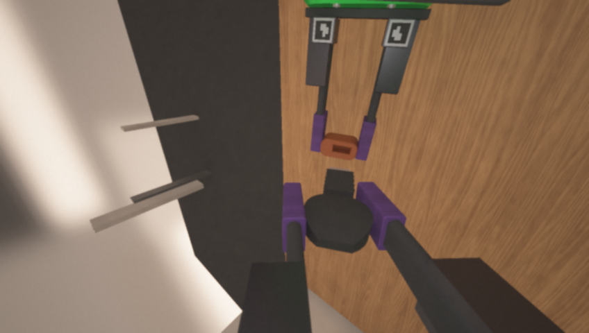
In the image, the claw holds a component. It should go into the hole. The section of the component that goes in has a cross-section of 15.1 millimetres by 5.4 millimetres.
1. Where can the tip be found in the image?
(339, 170)
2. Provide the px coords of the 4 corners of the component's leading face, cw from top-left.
(330, 166), (349, 169), (348, 174), (329, 172)
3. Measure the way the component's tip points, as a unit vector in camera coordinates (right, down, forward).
[0.22, -0.48, 0.85]
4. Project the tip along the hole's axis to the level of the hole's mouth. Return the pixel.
(344, 149)
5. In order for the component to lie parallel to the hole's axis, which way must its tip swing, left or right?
Right
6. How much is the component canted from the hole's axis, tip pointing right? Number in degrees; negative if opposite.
-5
